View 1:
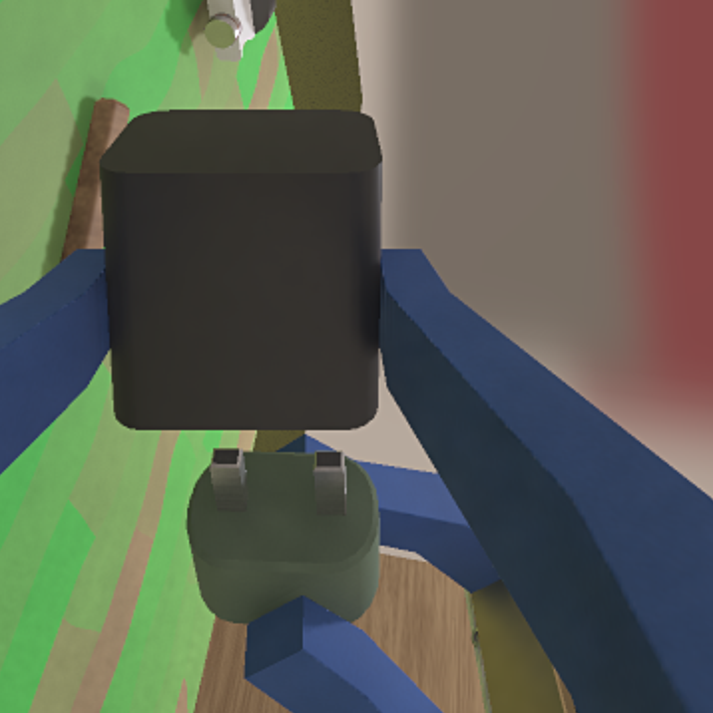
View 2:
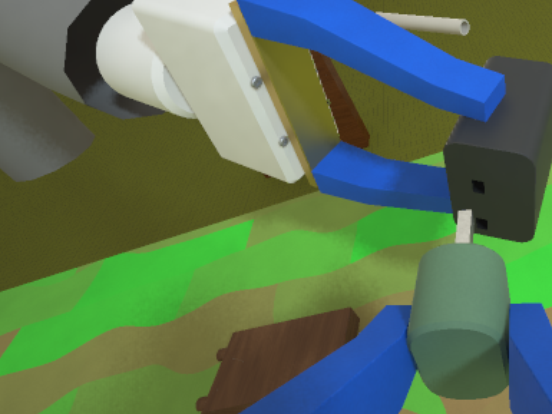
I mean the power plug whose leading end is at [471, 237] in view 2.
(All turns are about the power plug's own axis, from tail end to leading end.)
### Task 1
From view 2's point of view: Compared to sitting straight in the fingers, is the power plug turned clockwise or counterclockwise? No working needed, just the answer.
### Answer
Counterclockwise

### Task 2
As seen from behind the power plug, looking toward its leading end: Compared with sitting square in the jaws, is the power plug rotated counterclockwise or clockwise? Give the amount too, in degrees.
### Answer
Counterclockwise, 4 deg

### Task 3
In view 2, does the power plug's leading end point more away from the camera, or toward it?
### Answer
Away

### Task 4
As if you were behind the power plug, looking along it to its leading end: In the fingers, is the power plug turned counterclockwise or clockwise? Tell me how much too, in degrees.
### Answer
Counterclockwise, 4 deg

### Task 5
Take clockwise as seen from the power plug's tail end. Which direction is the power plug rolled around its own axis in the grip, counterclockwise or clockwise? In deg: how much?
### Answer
Counterclockwise, 4 deg
